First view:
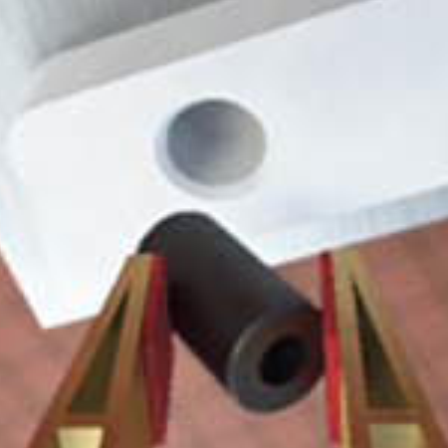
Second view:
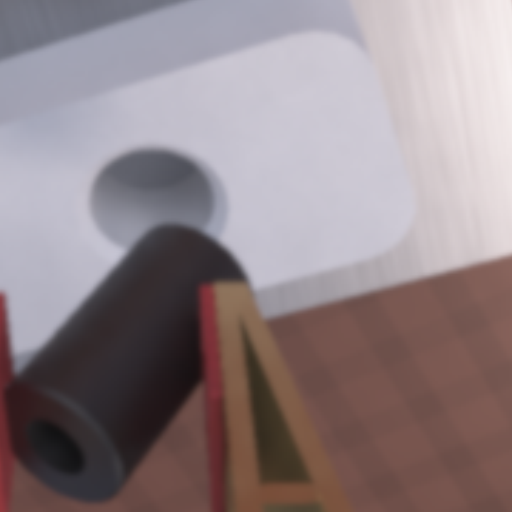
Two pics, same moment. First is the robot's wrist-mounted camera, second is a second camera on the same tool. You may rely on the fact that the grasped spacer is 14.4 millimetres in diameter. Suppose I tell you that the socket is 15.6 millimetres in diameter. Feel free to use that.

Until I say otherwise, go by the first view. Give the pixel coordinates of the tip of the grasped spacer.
[179, 258]
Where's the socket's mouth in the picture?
[215, 149]
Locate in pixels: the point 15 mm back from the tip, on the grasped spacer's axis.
[233, 311]
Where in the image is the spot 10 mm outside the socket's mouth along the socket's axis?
[213, 185]
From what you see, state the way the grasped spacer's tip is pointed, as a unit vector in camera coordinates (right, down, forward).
[-0.46, -0.31, 0.84]
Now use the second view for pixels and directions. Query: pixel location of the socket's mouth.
[151, 209]
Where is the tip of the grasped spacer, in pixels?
[193, 279]
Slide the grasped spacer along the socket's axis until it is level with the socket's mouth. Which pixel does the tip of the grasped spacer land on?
[186, 176]
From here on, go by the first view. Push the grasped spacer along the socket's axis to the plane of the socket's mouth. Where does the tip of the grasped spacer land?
[189, 176]
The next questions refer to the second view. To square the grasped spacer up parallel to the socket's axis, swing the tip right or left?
left
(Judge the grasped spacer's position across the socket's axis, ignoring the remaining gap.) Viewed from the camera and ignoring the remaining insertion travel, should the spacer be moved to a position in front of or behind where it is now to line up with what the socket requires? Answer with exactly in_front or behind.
behind
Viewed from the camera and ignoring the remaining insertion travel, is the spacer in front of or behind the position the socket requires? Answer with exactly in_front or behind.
in_front
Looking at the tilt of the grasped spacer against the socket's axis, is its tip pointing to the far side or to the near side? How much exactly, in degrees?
5 degrees to the near side
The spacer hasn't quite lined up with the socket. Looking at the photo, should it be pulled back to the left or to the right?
It should be pulled back to the left.
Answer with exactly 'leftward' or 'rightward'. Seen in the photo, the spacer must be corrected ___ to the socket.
leftward
